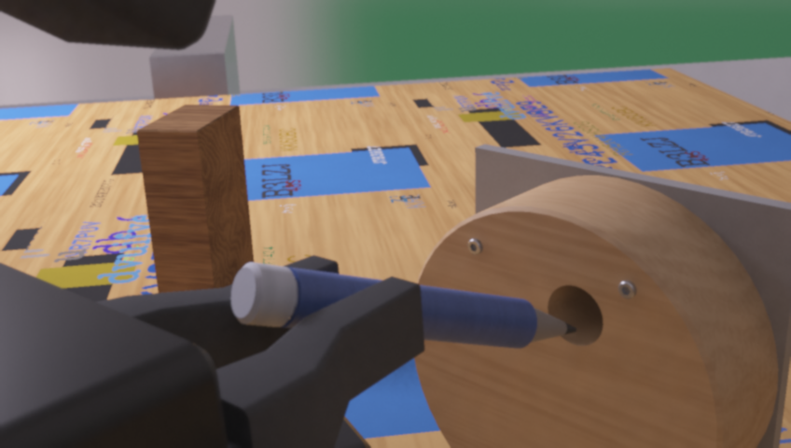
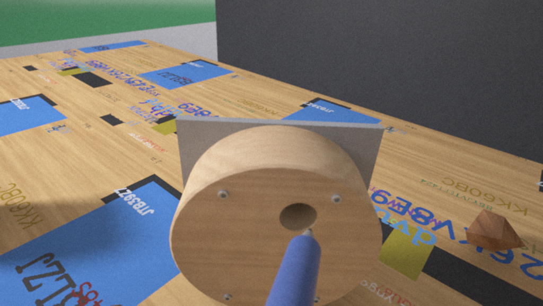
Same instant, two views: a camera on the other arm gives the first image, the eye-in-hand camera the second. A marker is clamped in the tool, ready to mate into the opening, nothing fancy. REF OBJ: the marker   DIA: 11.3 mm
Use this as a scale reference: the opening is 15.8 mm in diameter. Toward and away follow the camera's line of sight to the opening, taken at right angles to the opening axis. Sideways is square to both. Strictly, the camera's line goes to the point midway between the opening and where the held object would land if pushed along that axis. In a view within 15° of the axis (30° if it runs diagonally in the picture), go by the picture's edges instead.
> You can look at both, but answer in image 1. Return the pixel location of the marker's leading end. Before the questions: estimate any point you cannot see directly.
[574, 329]
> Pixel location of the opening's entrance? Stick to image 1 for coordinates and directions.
[574, 315]
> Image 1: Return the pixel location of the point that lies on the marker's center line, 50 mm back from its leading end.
[408, 311]
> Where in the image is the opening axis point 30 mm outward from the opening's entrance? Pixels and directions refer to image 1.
[501, 362]
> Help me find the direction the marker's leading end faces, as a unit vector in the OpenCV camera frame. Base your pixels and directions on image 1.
[0.80, 0.14, 0.59]
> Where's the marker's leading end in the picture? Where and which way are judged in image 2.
[310, 229]
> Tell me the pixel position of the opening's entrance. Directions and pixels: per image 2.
[298, 217]
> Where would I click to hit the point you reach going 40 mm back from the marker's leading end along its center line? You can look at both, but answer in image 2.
[294, 287]
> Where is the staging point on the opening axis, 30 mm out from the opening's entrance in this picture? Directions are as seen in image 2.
[305, 281]
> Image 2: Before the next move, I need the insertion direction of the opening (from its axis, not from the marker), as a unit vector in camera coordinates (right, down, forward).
[0.00, -0.52, 0.85]
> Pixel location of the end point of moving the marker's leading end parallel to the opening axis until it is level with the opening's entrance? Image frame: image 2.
[308, 218]
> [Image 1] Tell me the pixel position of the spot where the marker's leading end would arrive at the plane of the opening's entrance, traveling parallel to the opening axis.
[589, 320]
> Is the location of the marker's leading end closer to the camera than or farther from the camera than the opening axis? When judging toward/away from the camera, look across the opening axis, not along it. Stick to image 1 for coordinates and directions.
Closer
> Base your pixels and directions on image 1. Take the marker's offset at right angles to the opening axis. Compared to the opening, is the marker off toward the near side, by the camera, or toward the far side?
Toward the near side, 2.9 mm.
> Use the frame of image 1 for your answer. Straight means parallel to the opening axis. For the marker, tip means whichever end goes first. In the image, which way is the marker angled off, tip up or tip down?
Tip down
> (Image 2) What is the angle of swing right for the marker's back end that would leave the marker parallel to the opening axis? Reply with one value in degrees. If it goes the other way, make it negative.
10
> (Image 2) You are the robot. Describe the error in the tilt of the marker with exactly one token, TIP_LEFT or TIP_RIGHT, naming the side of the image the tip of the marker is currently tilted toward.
TIP_RIGHT
